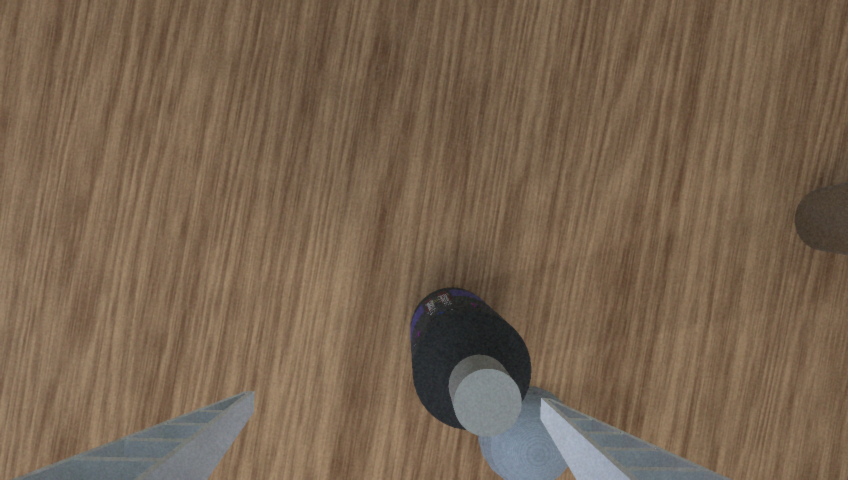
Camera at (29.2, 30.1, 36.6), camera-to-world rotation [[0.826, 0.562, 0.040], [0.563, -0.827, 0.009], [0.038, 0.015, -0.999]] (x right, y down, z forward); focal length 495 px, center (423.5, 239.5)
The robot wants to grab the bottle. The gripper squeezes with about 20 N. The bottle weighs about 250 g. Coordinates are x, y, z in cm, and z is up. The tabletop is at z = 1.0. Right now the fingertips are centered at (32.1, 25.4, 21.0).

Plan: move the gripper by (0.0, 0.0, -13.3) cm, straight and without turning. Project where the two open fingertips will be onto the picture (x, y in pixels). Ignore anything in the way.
(323, 323) and (479, 328)

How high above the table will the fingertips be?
6.7 cm

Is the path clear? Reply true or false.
false

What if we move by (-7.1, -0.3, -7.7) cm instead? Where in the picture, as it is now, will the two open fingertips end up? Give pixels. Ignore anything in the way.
(171, 266) and (368, 272)

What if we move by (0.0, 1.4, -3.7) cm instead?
(303, 339) and (534, 345)

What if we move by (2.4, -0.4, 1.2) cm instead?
(304, 471) and (610, 477)

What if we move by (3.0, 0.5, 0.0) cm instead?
(344, 439) and (626, 445)
